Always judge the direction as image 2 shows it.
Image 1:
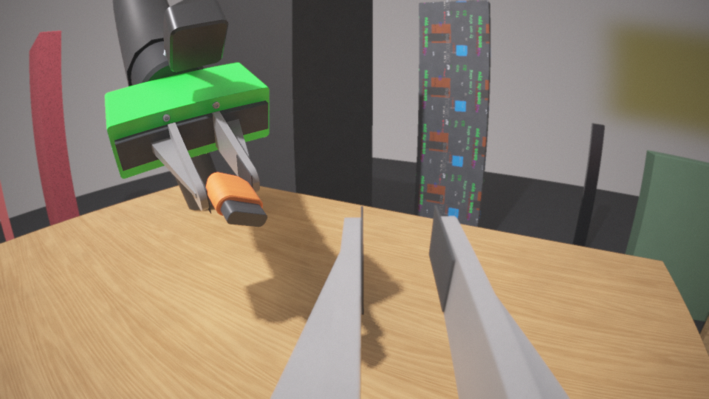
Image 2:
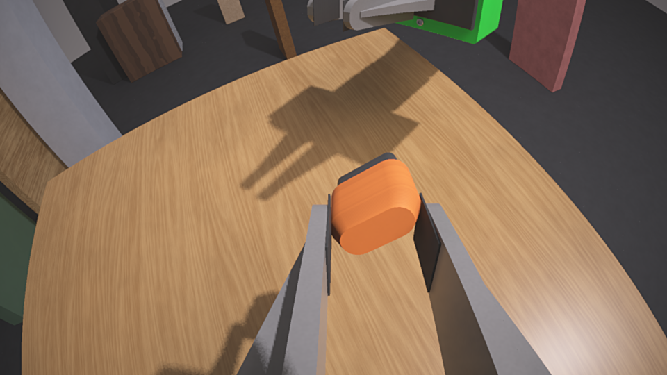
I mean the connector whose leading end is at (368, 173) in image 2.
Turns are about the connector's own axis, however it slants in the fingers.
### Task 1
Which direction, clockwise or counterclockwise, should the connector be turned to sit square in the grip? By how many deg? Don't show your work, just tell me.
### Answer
Clockwise, 31 degrees
